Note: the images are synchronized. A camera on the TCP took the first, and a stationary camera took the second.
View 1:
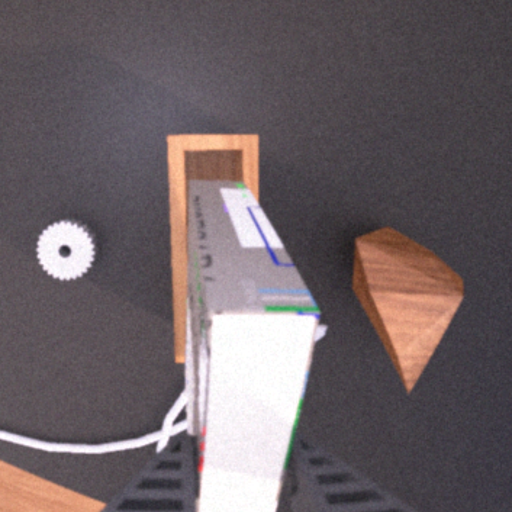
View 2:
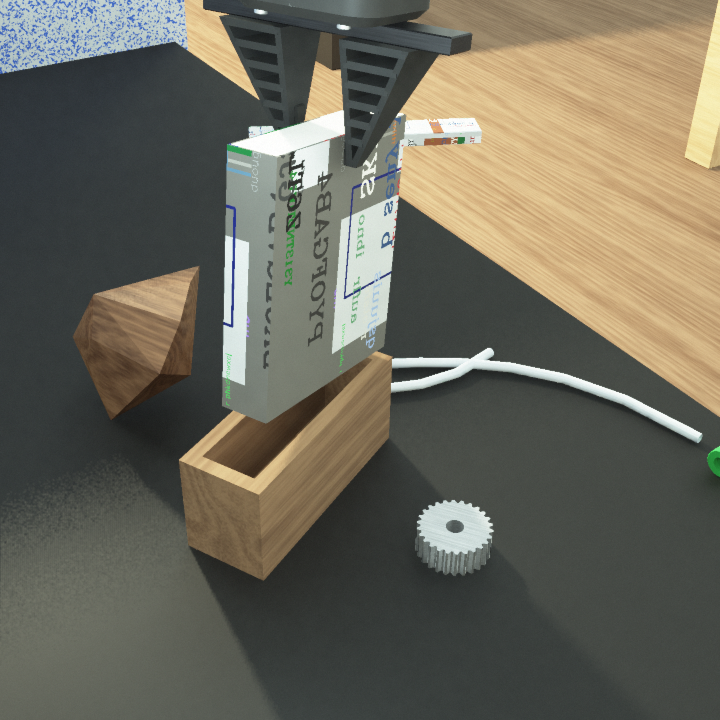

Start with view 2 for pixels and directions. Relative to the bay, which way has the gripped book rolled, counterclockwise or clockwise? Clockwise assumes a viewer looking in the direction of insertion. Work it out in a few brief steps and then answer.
Across its leading end, its midline runs from (287, 366) to (329, 382)
Matched to the bay, that would run from (287, 366) to (330, 381)
So it's rolled about 2° clockwise
Answer: clockwise

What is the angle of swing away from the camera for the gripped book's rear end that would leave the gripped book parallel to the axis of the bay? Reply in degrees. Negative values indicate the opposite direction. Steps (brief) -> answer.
If it were straight, the gripped book would be seen about 53° from end-on
It's seen about 62° from end-on
Its rear end leans 62 - 53 = 9° away from the camera, so its leading end points toward the camera
Answer: -9

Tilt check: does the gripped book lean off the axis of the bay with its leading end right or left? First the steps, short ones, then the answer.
Leading end at (308, 374)
50 mm back along its center line: (315, 260)
If it were straight, that would be at (306, 269)
The difference has a component of 8.9 px right
At about 2.6 px/mm, that's 8.9 / 2.6 = 3.4 mm
Its rear end leans asin(3.4 / 50) = 4° that way, so its leading end points left
Answer: left

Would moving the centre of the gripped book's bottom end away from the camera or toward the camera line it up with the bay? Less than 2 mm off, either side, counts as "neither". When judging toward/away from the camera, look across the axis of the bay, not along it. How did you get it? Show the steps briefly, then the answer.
View 2: leading end at (308, 374), bay at (292, 404)
View 1: leading end at (212, 282), bay at (215, 254)
Let g be the gap along the axis, d the offset away from view 2's camera, and s the offset to the right in view 2
s ≈ 6.7 mm
In view 2 it looks 12.4 mm out along the axis: 0.78 g + 0.62 d - 0.01 s = 12.4
In view 1 it looks 10.9 mm out along the axis: 0.23 g + 0.92 d + 0.33 s = 10.9
Solving: g = 10.6 mm, d = 6.8 mm
Answer: toward

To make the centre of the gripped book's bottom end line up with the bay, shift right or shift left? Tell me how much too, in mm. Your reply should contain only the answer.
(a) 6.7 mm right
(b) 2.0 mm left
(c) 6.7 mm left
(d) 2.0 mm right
c

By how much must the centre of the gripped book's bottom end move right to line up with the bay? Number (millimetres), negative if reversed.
-6.7
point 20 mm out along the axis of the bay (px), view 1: (217, 265)
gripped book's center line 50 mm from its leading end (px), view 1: (223, 349)
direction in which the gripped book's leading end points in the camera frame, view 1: [0.00, -0.53, 0.85]
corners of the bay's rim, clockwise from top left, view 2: (202, 456), (324, 342), (372, 359), (254, 478)
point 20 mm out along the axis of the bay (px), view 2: (291, 365)
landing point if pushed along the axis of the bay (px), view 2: (308, 394)
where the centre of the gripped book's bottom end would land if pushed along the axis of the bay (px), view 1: (211, 275)

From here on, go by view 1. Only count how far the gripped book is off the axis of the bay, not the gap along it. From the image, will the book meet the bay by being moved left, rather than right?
No

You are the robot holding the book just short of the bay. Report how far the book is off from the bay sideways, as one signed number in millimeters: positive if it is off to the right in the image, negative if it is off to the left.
-1.5 mm
